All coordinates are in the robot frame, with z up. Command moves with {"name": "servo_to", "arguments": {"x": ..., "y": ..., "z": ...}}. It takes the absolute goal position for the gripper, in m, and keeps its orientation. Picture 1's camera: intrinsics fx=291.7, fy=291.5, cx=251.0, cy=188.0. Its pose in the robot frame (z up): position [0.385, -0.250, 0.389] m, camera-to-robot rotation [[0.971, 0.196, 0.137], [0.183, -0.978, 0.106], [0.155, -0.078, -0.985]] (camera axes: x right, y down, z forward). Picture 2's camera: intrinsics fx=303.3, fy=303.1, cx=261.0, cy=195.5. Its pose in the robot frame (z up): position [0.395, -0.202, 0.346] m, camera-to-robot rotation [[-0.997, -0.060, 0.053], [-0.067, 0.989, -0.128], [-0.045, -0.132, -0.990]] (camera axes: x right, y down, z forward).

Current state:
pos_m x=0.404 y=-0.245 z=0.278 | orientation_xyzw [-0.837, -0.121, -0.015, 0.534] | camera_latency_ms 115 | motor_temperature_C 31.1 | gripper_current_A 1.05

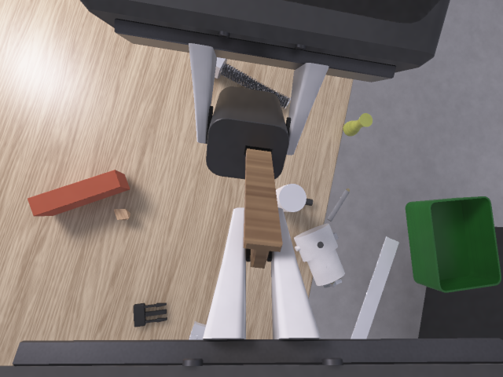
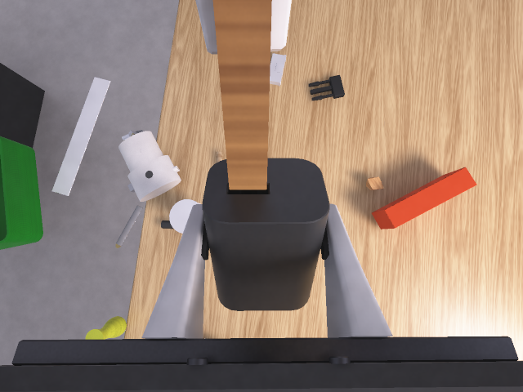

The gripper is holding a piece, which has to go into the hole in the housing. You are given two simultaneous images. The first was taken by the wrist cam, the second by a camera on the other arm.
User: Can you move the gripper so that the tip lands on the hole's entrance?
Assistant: {"name": "servo_to", "arguments": {"x": 0.404, "y": -0.245, "z": 0.278}}
